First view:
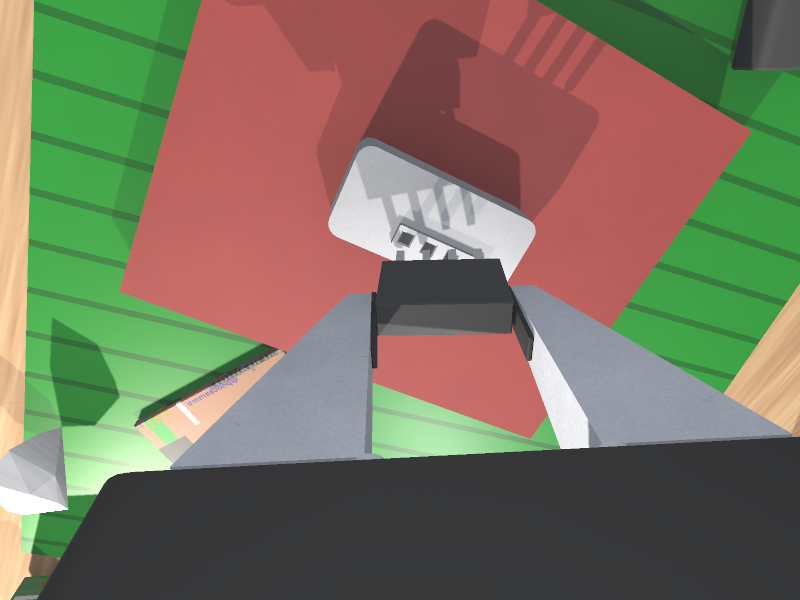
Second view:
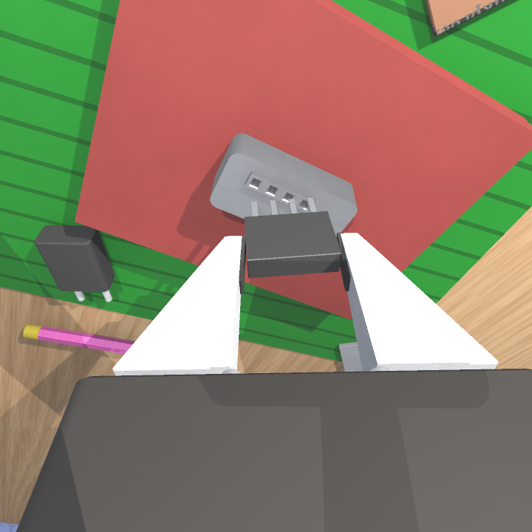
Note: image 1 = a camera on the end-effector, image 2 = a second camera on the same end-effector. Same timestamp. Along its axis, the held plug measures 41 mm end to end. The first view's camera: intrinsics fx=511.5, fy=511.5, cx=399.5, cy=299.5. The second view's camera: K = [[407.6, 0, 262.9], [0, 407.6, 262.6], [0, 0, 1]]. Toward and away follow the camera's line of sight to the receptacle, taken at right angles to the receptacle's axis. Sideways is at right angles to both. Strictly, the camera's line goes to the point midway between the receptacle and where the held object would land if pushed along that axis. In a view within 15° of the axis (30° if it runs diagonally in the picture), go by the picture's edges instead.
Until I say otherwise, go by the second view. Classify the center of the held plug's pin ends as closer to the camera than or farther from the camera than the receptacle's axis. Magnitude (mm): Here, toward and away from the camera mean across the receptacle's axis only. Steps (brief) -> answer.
The second view: tip at (282, 202), receptacle at (280, 194)
The first view: tip at (439, 253), receptacle at (439, 253)
Let g be the gap along the axis, d the offset away from the second view's camera, and s the offset to the right in the second view
s ≈ 0.6 mm
In the second view it looks 3.2 mm out along the axis: 0.57 g + 0.82 d = 3.2
In the first view it looks -0.3 mm out along the axis: 0.37 g - 0.87 d - 0.32 s = -0.3
Solving: g = 3.4 mm, d = 1.6 mm
=> farther, 1.6 mm
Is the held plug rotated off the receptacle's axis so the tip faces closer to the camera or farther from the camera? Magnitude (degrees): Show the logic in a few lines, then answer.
If it were straight, the held plug would be seen about 36° from end-on
It's seen about 34° from end-on
Its back end leans 36 - 34 = 2° closer to the camera, so its tip points farther from the camera
=> farther, 2°
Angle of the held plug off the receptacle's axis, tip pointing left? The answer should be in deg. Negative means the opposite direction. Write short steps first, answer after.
Tip at (282, 202)
30 mm back along its center line: (290, 246)
If it were straight, that would be at (281, 248)
The difference has a component of 8.6 px right
At about 2.67 px/mm, that's 8.6 / 2.67 = 3.2 mm
Its back end leans asin(3.2 / 30) = 6° that way, so its tip points left
=> 6
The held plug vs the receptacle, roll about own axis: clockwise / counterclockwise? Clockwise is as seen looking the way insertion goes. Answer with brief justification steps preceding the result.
Across its tip, its midline runs from (251, 204) to (312, 199)
Matched to the receptacle, that would run from (254, 191) to (308, 212)
So it's rolled about 28° counterclockwise
=> counterclockwise
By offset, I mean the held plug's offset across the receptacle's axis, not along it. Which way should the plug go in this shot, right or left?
It should go left.
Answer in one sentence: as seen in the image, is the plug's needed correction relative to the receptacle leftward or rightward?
Its needed correction is leftward.
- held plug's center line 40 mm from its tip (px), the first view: (443, 316)
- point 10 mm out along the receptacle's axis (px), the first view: (444, 265)
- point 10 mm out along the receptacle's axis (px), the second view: (280, 208)
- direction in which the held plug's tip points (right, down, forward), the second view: [-0.07, -0.66, 0.75]
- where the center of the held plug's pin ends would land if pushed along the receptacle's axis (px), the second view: (282, 197)
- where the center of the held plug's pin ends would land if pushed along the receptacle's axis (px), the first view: (437, 249)
